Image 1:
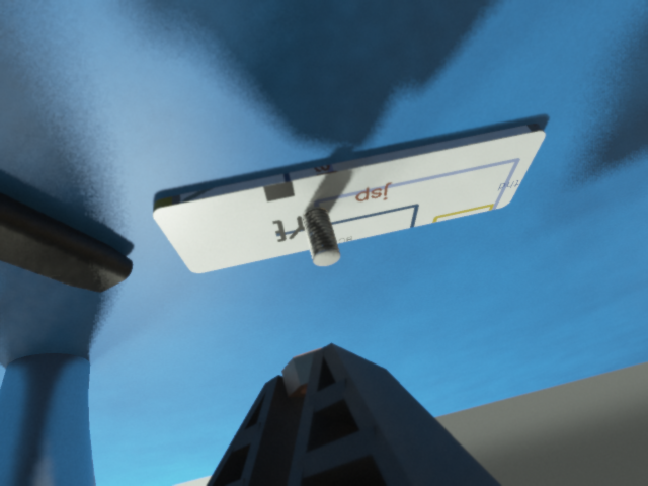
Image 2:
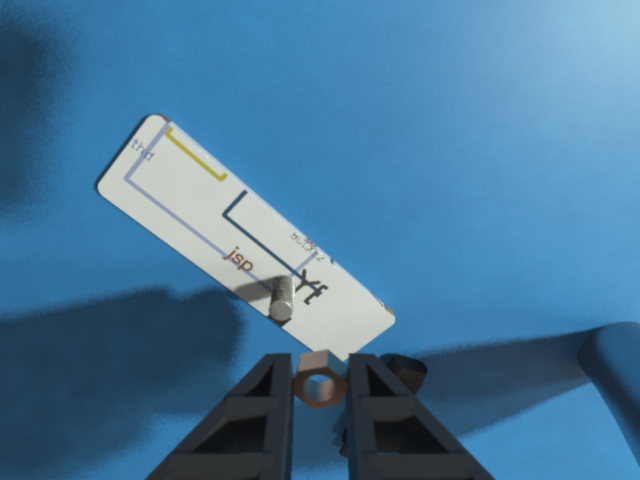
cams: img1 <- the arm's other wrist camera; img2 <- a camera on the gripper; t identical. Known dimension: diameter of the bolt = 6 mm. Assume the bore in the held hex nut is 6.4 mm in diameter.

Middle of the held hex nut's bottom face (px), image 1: [309, 359]
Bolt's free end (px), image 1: [327, 259]
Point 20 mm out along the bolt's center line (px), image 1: [352, 354]
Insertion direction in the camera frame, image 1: [-0.22, -0.80, 0.55]
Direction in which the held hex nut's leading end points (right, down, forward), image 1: [-0.31, -0.79, 0.53]
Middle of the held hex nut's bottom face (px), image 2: [320, 369]
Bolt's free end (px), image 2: [280, 311]
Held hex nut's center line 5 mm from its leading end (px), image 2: [319, 387]
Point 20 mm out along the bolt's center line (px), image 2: [271, 375]
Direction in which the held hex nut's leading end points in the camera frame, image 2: [0.06, -0.39, 0.92]
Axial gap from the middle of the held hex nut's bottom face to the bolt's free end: 17 mm
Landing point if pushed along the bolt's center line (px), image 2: [320, 315]
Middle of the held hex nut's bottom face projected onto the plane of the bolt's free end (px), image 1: [293, 281]

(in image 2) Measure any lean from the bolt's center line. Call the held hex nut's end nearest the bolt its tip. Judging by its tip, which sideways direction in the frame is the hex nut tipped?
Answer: Right

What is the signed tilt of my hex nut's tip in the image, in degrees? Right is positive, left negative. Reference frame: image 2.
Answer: 4°

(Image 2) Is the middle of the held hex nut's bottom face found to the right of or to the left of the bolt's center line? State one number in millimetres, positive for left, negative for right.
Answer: -10

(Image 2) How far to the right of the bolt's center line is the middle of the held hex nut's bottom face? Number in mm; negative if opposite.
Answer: 10

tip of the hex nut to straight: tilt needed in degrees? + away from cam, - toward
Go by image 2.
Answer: -4°

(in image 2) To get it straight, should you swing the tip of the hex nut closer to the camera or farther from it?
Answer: closer

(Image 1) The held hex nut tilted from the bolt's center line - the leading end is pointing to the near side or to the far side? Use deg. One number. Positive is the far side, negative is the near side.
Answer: -1

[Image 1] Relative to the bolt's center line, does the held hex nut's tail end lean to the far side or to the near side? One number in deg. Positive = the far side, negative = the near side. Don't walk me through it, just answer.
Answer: 1
